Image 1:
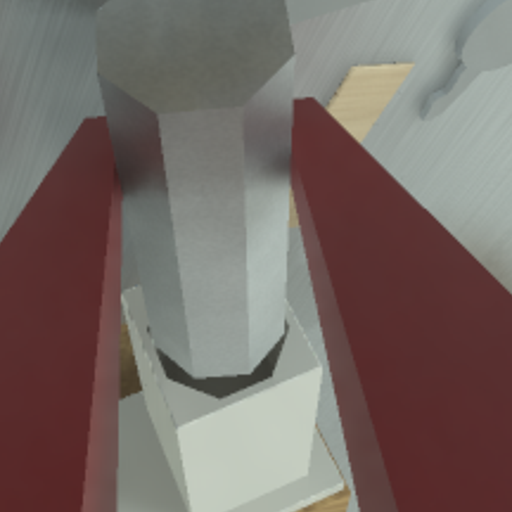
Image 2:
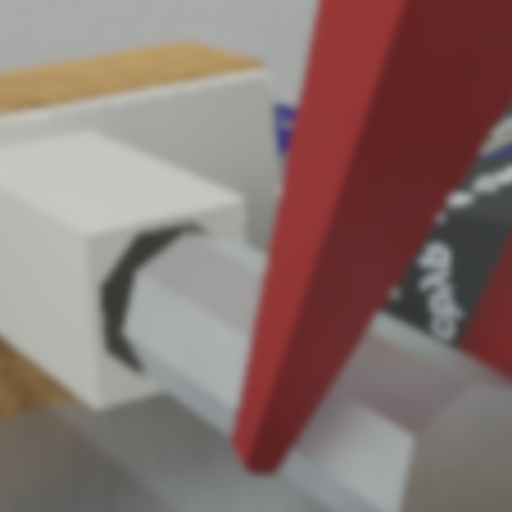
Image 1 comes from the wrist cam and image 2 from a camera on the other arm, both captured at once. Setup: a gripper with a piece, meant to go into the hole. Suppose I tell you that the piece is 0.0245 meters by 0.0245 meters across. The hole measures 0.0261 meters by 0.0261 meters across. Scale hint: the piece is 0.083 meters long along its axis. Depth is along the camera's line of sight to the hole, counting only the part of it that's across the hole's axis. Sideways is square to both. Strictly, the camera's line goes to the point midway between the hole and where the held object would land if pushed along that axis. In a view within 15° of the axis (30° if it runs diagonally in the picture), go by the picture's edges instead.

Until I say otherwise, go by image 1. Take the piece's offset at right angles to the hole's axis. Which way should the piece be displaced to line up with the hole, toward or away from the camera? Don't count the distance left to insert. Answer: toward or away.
away
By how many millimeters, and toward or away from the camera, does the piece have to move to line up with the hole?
1 mm away from the camera.
